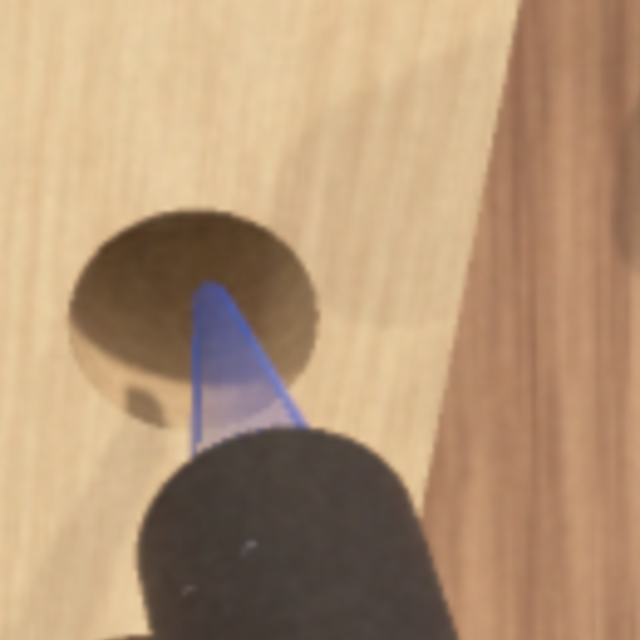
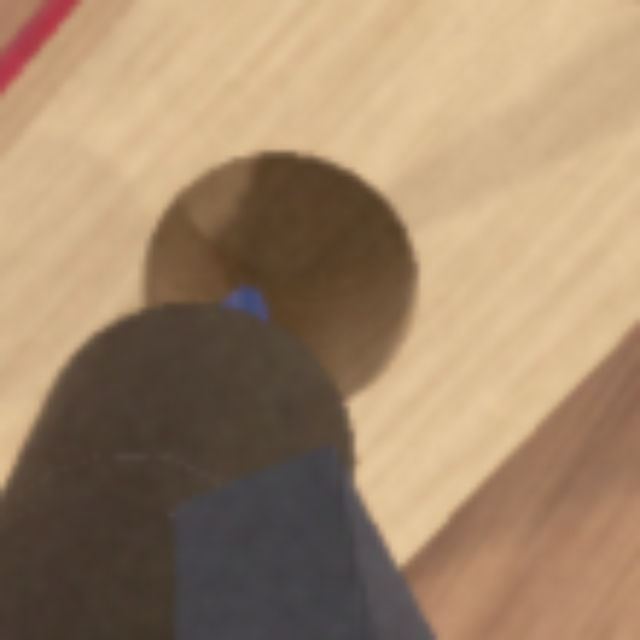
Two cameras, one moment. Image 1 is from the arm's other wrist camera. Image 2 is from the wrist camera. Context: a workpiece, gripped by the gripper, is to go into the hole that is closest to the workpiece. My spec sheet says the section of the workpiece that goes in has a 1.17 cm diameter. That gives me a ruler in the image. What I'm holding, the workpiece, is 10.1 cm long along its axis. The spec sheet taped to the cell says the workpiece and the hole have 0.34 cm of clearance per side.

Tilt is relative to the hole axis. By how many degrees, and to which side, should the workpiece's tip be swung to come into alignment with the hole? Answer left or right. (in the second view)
3 degrees, left
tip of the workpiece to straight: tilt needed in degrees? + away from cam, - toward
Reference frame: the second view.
-2°
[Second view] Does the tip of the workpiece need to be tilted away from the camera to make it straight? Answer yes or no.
no
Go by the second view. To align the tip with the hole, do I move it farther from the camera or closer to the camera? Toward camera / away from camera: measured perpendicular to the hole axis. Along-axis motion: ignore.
Closer
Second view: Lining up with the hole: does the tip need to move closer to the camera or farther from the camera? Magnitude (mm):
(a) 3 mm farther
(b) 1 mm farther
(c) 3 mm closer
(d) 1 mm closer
d
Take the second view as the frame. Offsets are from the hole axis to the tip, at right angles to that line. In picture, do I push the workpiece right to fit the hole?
Yes
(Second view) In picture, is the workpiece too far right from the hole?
No
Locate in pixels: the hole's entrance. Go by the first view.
x=194, y=322
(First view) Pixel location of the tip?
x=210, y=296
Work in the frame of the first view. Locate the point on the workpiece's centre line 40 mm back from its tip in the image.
x=297, y=617
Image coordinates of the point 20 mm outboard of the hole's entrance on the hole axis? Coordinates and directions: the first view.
x=214, y=469
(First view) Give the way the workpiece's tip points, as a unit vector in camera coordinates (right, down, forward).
[-0.21, -0.64, 0.74]
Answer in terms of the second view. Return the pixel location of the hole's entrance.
x=280, y=286
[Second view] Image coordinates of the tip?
x=246, y=304
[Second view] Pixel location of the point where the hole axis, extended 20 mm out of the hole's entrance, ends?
x=268, y=387
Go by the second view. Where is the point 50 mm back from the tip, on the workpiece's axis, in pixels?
x=161, y=560
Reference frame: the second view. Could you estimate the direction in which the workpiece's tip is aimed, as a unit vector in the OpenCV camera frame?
[0.11, -0.33, 0.94]
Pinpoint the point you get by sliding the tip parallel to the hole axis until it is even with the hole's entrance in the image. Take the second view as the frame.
x=246, y=303
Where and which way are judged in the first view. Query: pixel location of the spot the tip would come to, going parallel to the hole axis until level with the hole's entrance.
x=210, y=294
